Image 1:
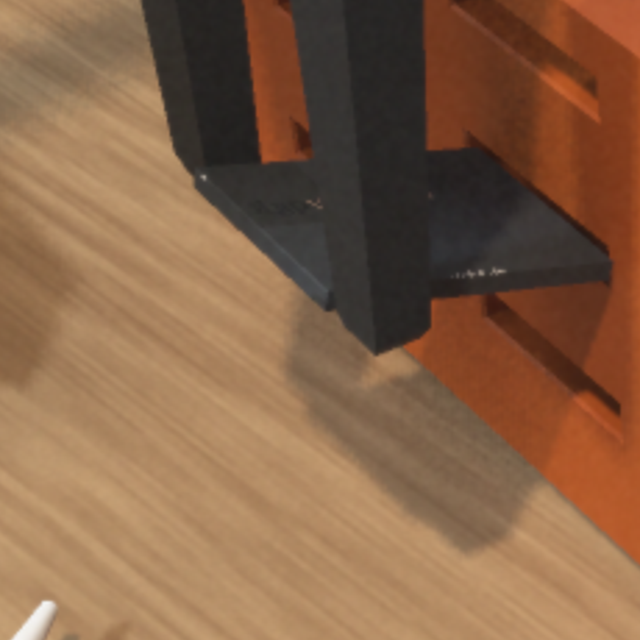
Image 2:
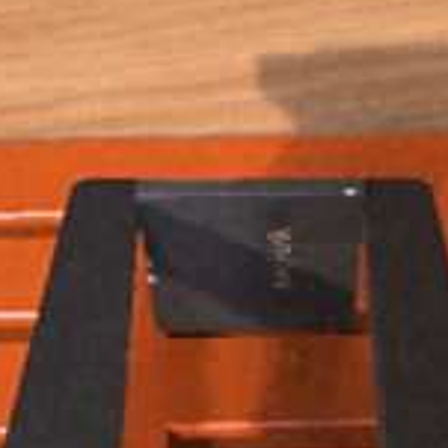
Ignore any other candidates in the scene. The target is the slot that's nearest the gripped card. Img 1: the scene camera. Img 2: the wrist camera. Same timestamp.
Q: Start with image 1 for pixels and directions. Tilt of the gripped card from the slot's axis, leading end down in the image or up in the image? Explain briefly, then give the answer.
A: Leading end at [543, 212]
30 mm back along its center line: [276, 236]
If it were straight, that would be at [270, 319]
The difference has a component of 74.7 px up in the image
At about 10.94 px/mm, that's 74.7 / 10.94 = 6.8 mm
Its back end leans asin(6.8 / 30) = 13° that way, so its leading end points down in the image
Answer: down

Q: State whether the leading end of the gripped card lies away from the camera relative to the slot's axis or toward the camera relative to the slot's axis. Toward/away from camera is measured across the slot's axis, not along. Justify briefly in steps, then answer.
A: Image 1: leading end at [543, 212], slot at [535, 206]
Image 2: leading end at [254, 324], slot at [276, 321]
Let g be the gap along the axis, d the offset away from image 1's camera, and s the offset downward in image 1
s ≈ 0.8 mm
In image 1 it looks -0.5 mm out along the axis: 0.91 g + 0.41 d = -0.5
In image 2 it looks -2.6 mm across the axis (right is positive): 0.76 d - 0.64 s = -2.6
Solving: g = 0.7 mm, d = -2.7 mm
Answer: toward

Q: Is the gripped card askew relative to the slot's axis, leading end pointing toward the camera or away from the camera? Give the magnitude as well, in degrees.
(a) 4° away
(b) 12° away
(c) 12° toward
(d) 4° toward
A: b

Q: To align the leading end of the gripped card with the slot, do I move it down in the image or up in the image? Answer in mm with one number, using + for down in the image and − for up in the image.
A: -0.8

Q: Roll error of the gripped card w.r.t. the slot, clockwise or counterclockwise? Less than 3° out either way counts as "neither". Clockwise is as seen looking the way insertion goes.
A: neither

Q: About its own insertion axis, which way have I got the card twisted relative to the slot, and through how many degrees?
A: Clockwise, through 2 degrees.
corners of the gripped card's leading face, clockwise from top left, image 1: [479, 146], [615, 261], [610, 280], [475, 165]
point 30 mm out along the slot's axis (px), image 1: [264, 312]
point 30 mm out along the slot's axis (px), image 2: [279, 129]
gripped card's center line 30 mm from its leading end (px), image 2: [250, 196]
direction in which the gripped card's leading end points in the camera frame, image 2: [0.04, 0.49, 0.87]
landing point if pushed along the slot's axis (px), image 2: [254, 327]
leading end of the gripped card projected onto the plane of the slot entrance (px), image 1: [549, 210]

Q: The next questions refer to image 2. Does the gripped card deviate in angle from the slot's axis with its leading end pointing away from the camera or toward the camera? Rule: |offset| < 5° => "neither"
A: away

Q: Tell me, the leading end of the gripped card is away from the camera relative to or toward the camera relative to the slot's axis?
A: toward

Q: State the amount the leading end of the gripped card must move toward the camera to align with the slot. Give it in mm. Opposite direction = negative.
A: -1.1
